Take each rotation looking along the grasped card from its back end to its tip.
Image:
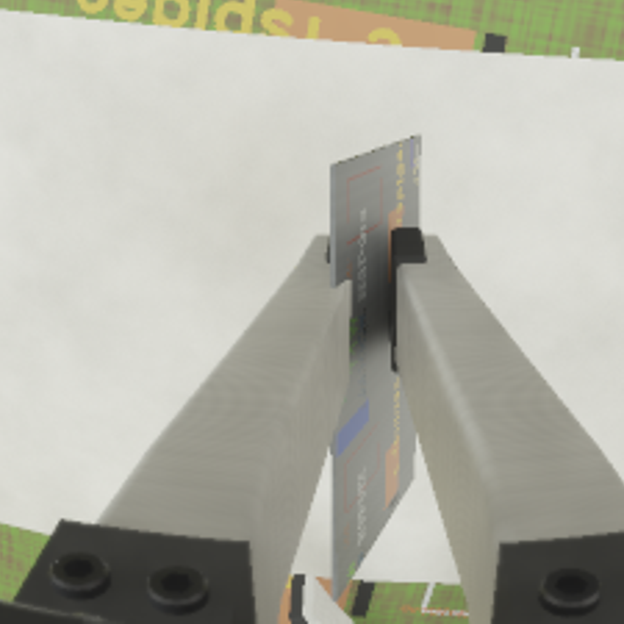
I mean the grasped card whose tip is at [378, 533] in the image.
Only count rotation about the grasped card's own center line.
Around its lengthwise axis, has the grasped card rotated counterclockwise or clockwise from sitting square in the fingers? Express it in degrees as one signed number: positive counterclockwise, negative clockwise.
-18

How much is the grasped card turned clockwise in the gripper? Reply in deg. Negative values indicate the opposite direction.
18
